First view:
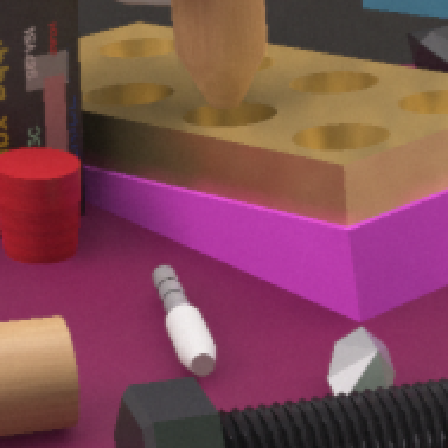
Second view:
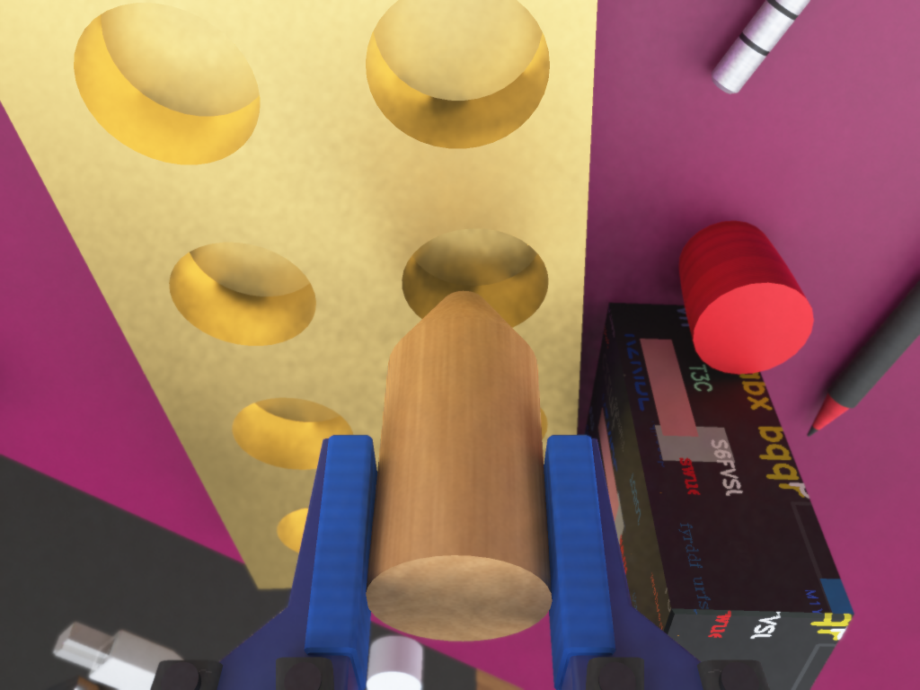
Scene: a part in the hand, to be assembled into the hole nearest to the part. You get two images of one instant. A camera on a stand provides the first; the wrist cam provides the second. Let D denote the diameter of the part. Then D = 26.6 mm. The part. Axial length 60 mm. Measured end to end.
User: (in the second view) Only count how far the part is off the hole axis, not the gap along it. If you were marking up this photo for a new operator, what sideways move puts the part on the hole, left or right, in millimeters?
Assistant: Right, 2 mm

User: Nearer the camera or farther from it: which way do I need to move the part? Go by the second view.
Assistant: Nearer the camera.

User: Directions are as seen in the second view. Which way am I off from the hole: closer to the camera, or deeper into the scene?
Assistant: Deeper into the scene.
